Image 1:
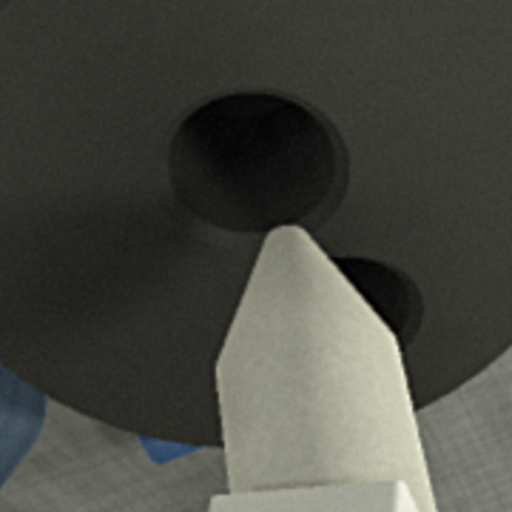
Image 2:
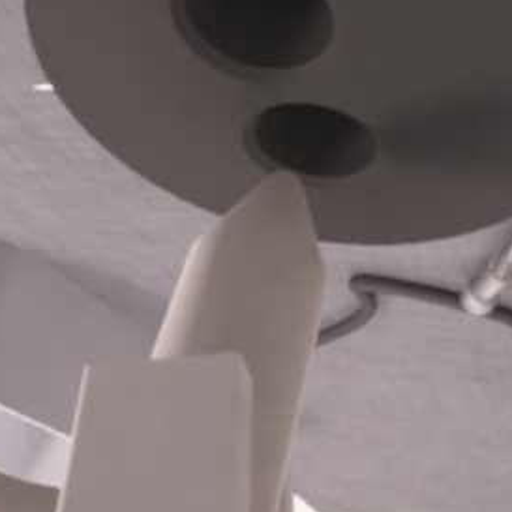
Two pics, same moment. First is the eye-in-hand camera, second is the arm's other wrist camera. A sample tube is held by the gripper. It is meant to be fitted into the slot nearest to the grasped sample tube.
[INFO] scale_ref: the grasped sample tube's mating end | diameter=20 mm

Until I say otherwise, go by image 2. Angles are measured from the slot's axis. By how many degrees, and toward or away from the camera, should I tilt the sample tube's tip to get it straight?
11 degrees, toward the camera.

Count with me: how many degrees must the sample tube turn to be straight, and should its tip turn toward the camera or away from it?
11 degrees, toward the camera.

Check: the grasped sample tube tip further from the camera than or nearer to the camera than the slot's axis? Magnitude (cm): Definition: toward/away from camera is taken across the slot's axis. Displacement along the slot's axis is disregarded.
Nearer, 0.3 cm

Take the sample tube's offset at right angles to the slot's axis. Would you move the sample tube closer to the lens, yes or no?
No

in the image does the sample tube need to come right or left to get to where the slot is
right

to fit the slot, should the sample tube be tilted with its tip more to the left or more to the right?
left

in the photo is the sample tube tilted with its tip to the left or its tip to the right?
right
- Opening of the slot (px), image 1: [253, 174]
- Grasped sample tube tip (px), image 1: [286, 239]
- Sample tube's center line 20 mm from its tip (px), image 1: [311, 379]
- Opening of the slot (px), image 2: [312, 150]
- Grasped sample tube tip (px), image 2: [285, 182]
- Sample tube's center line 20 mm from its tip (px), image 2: [254, 284]
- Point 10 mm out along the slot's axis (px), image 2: [300, 202]
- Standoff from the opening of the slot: 0.9 cm
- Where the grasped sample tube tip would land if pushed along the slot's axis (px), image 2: [296, 134]
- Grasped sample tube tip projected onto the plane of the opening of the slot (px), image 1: [279, 194]

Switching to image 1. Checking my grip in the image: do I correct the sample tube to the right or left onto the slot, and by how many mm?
Left, 3 mm

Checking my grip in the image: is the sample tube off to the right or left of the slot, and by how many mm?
Right, 3 mm

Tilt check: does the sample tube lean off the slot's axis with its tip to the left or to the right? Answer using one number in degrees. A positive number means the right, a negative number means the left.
-1
